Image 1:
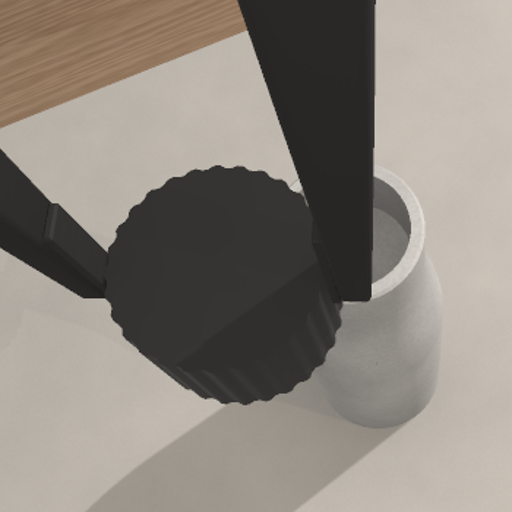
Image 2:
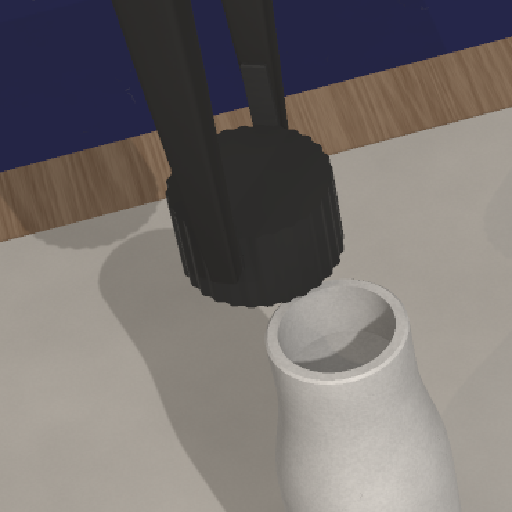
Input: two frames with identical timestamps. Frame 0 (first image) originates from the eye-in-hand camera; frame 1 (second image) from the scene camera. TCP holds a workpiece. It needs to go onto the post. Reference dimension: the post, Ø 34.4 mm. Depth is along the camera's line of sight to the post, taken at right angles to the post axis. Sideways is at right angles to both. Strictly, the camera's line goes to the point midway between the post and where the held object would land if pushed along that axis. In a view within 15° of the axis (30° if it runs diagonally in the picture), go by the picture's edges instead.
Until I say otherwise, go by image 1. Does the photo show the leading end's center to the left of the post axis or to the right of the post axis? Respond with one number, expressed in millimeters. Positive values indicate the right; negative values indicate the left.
-25.9
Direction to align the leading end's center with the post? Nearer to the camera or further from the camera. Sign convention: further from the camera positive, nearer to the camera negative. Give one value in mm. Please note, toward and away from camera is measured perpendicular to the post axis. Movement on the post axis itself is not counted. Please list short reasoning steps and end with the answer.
Image 1: leading end at (246, 310), post at (346, 229)
Image 2: leading end at (262, 249), post at (336, 328)
Let g be the gap along the axis, d the offset away from image 1's camera, and s the offset to the right in image 1
s ≈ -25.9 mm
In image 1 it looks -11.3 mm out along the axis: 0.45 g + 0.88 d + 0.16 s = -11.3
In image 2 it looks 22.1 mm out along the axis: 0.7 g + 0.06 d - 0.71 s = 22.1
Solving: g = 6.3 mm, d = -11.3 mm
Answer: +11.3
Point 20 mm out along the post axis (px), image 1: (335, 182)
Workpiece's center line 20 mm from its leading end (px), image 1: (219, 269)
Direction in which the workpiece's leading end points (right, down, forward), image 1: [0.05, 0.30, 0.95]
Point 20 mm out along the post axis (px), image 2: (324, 268)
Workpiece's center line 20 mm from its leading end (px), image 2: (250, 187)
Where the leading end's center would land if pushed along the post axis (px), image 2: (267, 267)
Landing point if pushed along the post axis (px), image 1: (253, 320)
